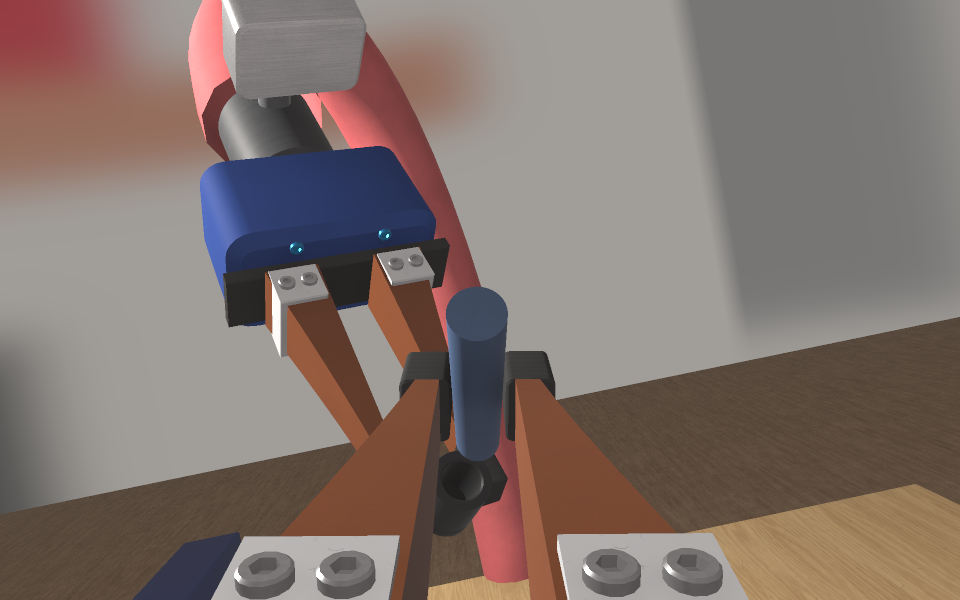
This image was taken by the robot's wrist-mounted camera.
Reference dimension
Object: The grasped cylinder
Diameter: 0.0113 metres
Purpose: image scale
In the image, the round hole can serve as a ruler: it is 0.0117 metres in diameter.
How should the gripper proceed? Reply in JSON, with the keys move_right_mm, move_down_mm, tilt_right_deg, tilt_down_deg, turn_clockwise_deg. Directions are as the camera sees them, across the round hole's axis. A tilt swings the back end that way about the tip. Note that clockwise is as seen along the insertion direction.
{"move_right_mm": 2.1, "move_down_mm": 0.5, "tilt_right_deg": 15, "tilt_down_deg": -6, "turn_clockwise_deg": 0}

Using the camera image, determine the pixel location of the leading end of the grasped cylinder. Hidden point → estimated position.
(477, 440)

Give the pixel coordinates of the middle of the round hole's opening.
(462, 479)

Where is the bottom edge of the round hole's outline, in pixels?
(461, 499)

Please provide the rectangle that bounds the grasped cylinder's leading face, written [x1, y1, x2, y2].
[456, 419, 499, 461]

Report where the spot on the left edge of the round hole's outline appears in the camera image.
(442, 477)

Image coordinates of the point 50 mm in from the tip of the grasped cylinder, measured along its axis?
(477, 357)

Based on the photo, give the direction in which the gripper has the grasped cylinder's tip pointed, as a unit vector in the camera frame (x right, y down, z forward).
[0.00, 0.50, 0.87]

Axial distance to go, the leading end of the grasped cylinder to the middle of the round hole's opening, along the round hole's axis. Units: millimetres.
26 mm

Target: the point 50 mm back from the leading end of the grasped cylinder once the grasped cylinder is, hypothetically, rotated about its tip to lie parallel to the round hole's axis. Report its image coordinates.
(539, 339)

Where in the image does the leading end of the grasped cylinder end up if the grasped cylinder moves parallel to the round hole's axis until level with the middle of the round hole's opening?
(455, 477)
